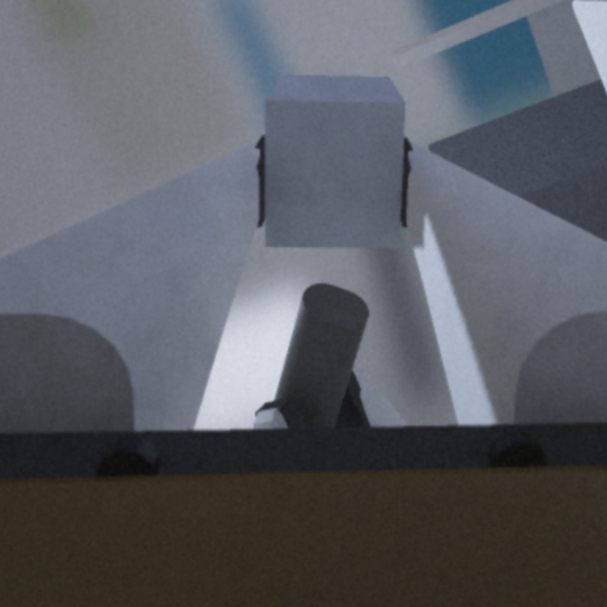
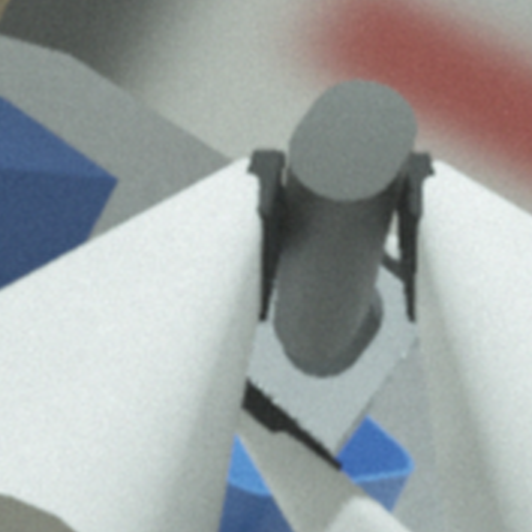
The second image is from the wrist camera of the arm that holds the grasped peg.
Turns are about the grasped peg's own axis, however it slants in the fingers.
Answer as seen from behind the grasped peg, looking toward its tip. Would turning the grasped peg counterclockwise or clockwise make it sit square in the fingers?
Counterclockwise
